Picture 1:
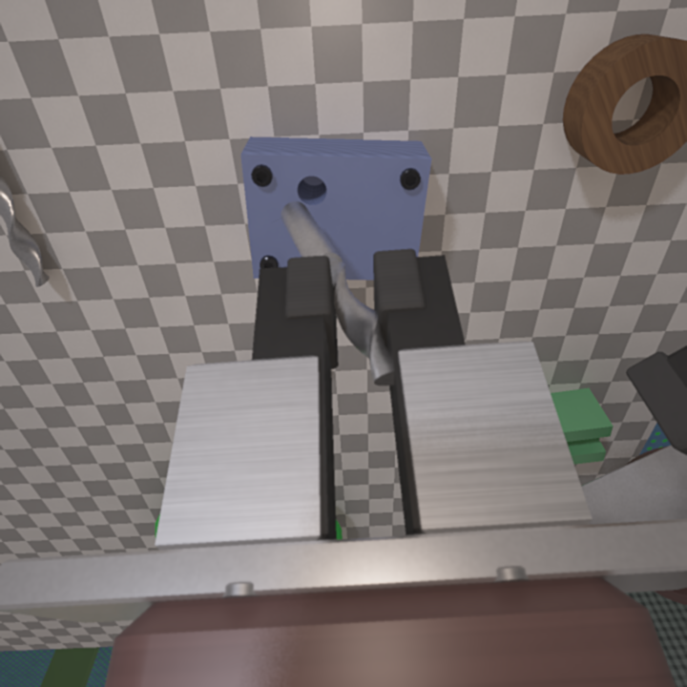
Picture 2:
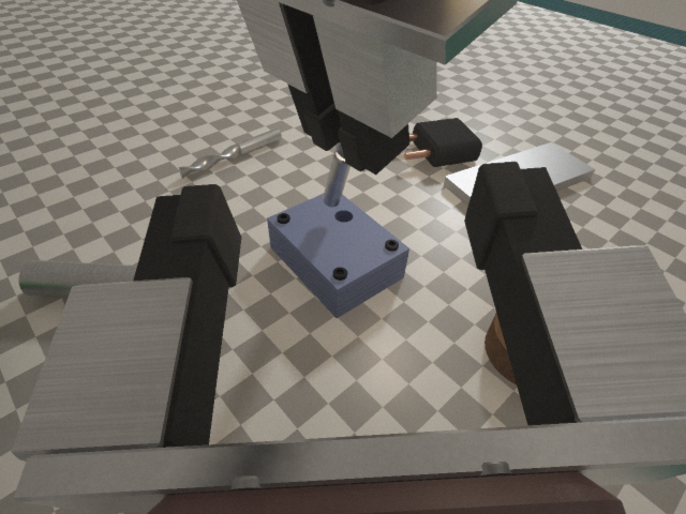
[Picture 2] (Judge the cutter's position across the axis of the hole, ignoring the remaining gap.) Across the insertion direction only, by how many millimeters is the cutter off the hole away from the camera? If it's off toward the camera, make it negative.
+1 mm

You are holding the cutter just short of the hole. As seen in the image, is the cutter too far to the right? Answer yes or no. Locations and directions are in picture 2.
No

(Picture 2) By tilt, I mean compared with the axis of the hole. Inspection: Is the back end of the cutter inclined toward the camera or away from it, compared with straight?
The back end is inclined 16° toward the camera.

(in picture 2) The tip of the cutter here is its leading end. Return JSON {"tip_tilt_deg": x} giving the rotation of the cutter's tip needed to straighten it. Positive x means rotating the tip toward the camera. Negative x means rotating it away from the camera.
{"tip_tilt_deg": 16}

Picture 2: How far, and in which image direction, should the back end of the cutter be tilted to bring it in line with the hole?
9° to the left

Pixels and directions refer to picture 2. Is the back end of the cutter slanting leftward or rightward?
It slants rightward.

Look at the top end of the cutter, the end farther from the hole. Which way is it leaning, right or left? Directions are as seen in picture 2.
Right
